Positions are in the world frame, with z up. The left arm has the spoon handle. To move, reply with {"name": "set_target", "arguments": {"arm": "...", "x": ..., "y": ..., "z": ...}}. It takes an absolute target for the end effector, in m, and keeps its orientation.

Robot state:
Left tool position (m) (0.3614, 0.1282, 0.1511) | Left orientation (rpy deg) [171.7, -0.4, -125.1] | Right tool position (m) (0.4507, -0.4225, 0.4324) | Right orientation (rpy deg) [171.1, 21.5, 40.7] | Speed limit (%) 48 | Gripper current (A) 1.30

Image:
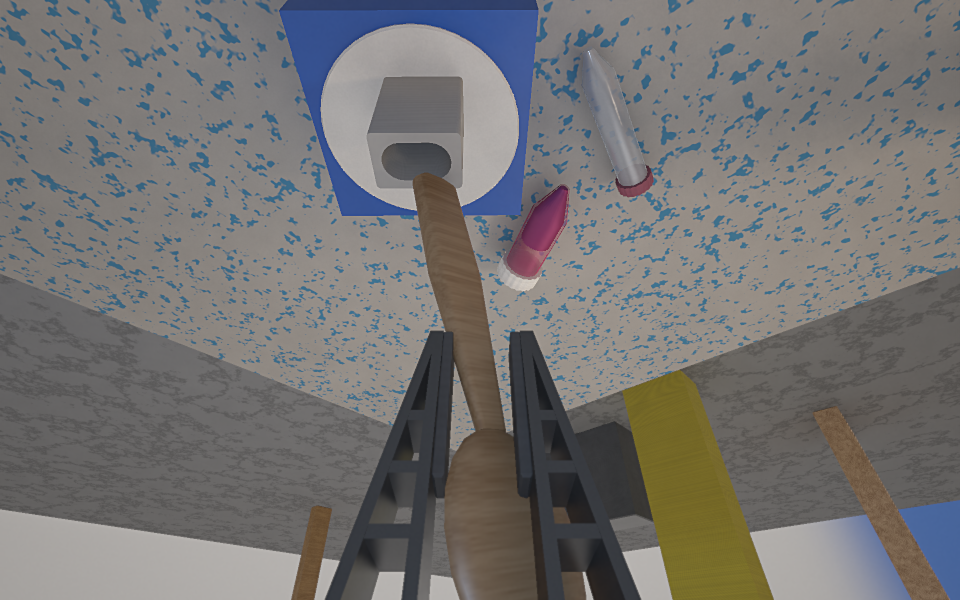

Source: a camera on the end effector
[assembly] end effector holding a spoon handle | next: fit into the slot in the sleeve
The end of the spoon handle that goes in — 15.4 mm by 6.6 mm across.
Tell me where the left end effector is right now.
(0.3614, 0.1282, 0.1511)
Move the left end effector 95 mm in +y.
{"name": "set_target", "arguments": {"arm": "left", "x": 0.3614, "y": 0.2232, "z": 0.1511}}
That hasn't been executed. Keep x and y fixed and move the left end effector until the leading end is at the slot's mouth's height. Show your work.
Now at (0.3614, 0.1282, 0.1511)
Move by (0.0000, 0.0000, -0.0010)
x: 0.3614 + 0.0000 = 0.3614
y: 0.1282 + 0.0000 = 0.1282
z: 0.1511 - 0.0010 = 0.1501
=> {"name": "set_target", "arguments": {"arm": "left", "x": 0.3614, "y": 0.1282, "z": 0.1501}}
